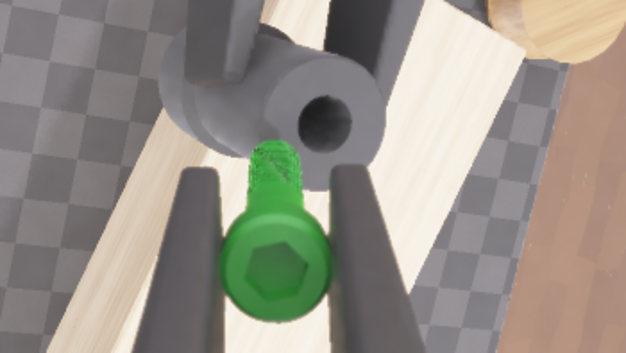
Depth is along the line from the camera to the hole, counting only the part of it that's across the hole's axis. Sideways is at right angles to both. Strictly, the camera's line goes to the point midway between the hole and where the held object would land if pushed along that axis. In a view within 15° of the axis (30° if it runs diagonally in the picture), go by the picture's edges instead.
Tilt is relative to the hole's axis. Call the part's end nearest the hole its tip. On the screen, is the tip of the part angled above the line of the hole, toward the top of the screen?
Yes
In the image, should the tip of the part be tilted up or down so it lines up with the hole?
down
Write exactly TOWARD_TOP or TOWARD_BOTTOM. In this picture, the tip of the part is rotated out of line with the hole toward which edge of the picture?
TOWARD_TOP
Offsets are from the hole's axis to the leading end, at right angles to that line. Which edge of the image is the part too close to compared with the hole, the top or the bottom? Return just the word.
bottom
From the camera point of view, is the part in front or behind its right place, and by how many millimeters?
In front, 4.2 mm
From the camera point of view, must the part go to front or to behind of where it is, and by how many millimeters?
To behind, 4.2 mm
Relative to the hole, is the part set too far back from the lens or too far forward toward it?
Too far forward toward the lens, 4.2 mm.
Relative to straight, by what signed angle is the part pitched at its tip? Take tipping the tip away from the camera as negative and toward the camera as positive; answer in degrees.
-18°
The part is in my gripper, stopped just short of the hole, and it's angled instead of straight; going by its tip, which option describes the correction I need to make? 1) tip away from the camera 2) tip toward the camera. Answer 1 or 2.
2
